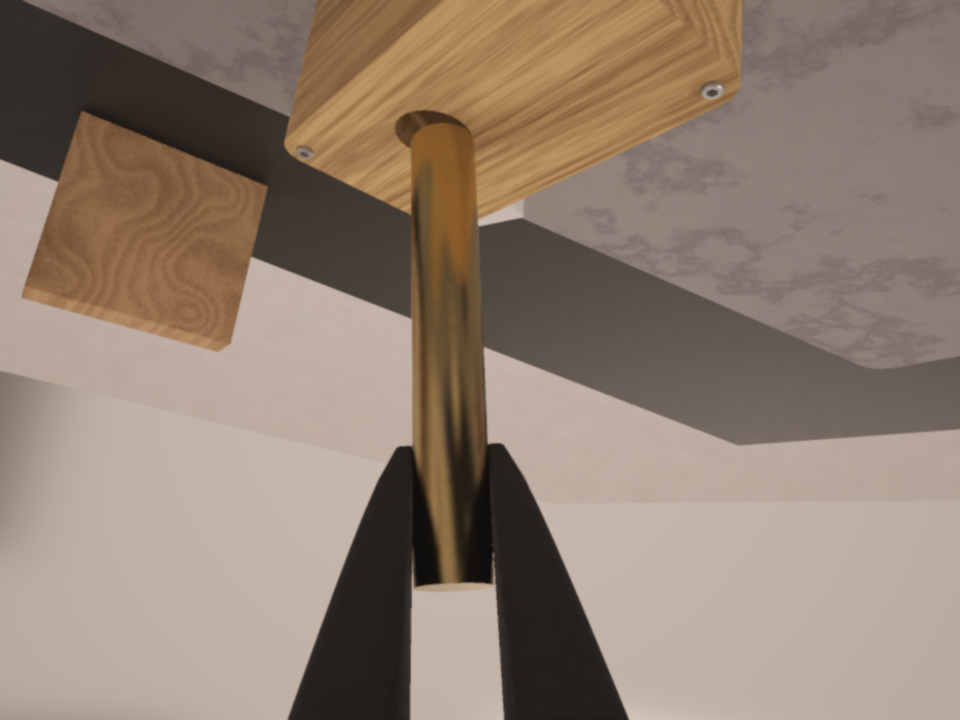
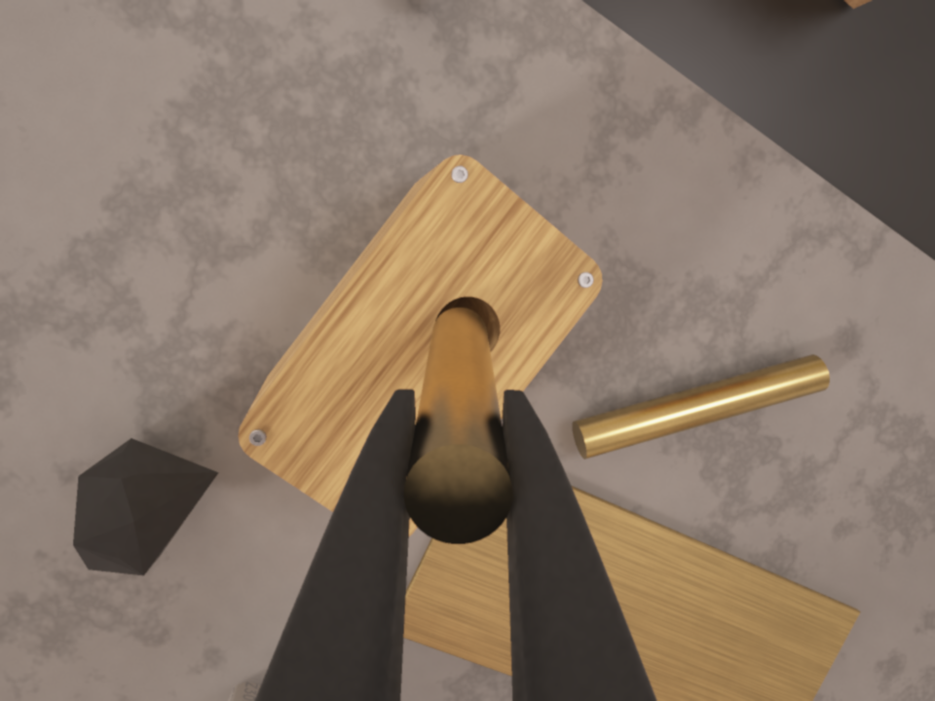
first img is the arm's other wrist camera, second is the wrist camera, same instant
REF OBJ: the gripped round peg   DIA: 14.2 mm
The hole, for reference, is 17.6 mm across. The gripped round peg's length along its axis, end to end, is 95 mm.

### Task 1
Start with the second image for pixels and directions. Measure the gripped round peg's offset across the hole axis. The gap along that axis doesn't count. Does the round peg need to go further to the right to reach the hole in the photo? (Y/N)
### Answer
Y
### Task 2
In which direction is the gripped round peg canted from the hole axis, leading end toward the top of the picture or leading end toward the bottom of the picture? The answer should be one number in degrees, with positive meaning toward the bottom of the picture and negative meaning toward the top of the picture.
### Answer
-5
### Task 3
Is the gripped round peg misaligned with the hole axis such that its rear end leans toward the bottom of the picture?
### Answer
Yes
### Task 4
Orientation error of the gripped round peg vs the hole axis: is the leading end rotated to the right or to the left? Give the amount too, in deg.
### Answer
Right, 9 degrees
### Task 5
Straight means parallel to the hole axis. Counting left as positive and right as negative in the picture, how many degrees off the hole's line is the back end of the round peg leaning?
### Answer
9°
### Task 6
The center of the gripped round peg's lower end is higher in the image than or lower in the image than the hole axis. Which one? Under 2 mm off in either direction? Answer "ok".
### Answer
ok
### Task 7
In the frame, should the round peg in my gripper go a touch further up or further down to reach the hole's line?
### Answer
up
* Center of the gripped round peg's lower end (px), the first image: (442, 144)
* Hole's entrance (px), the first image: (433, 134)
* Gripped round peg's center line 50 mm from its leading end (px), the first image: (447, 351)
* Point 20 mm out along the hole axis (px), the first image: (420, 214)
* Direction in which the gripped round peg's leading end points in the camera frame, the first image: [-0.04, -0.93, 0.37]
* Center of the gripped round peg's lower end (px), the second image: (459, 334)
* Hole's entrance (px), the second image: (467, 329)
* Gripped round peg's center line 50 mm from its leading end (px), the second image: (459, 392)
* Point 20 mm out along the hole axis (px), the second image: (481, 340)
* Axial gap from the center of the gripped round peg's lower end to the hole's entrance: 2.8 mm
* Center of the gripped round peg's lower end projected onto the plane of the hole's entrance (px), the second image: (457, 333)
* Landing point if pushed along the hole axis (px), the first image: (444, 134)
